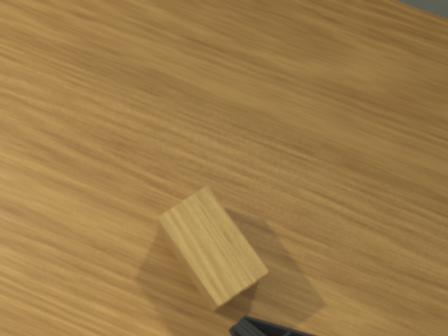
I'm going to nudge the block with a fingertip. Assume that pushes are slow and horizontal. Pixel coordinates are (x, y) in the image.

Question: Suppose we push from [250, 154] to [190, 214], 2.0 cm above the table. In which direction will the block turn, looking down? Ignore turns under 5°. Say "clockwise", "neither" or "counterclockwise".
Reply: counterclockwise
